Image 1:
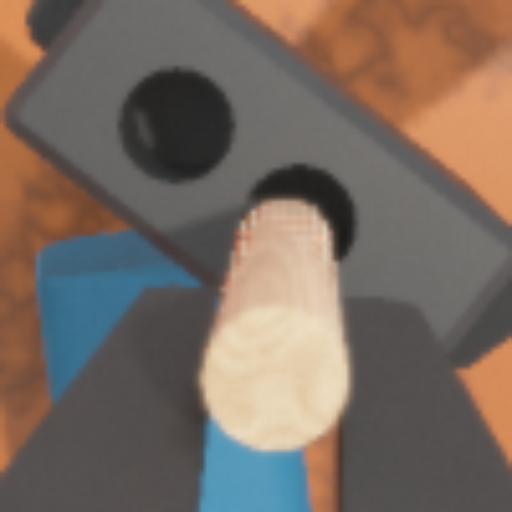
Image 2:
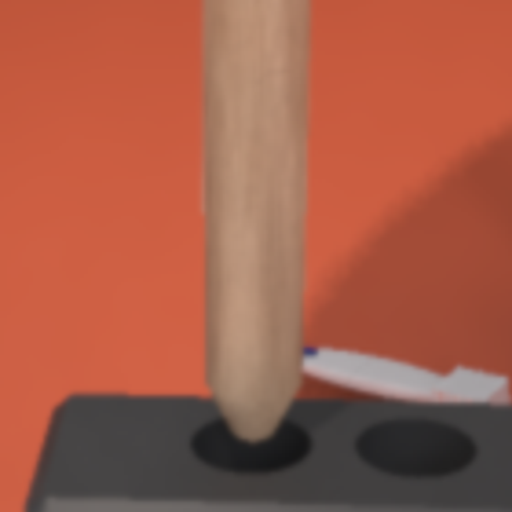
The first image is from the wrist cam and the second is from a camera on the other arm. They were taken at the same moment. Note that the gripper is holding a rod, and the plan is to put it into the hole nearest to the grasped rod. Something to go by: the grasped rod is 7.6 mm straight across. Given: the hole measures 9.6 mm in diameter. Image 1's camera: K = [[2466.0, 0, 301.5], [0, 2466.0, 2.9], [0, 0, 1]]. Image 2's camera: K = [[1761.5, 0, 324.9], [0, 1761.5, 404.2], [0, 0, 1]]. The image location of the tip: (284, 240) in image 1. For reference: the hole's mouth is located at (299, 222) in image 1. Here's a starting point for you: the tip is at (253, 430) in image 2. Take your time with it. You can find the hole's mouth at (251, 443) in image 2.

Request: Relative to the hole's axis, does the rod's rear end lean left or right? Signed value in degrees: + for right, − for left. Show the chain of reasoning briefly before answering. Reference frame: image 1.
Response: Tip at (284, 240)
50 mm back along its center line: (279, 318)
If it were straight, that would be at (279, 318)
The difference has a component of 0.3 px left
At about 16.02 px/mm, that's 0.3 / 16.02 = 0.0 mm
Its rear end leans asin(0.0 / 50) = 0° that way
Final answer: 0
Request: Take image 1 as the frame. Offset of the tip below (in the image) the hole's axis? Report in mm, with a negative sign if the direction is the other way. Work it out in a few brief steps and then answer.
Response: Tip at (284, 240), hole at (299, 222)
Gap along the axis ≈ 0.2 mm
Pushed straight in, it lands at (284, 239)
Its miss has a component of 17.4 px down in the image
Scale that way ≈ 12.08 px/mm
Offset = 17.4 / 12.08 = 1.4 mm
Final answer: 1.4
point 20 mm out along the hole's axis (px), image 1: (299, 246)
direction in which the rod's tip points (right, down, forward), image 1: [0.00, 0.00, 1.00]
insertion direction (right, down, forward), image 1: [0.00, 0.00, 1.00]
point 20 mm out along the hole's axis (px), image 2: (253, 204)
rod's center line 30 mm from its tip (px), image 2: (256, 62)
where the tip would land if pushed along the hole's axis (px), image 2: (253, 431)
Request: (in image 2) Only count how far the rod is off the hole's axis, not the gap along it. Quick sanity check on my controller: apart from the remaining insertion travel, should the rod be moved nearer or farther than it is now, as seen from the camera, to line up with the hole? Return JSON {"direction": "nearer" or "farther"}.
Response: {"direction": "nearer"}
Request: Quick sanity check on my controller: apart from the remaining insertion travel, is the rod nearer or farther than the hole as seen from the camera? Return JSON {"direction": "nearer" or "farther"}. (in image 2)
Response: {"direction": "farther"}
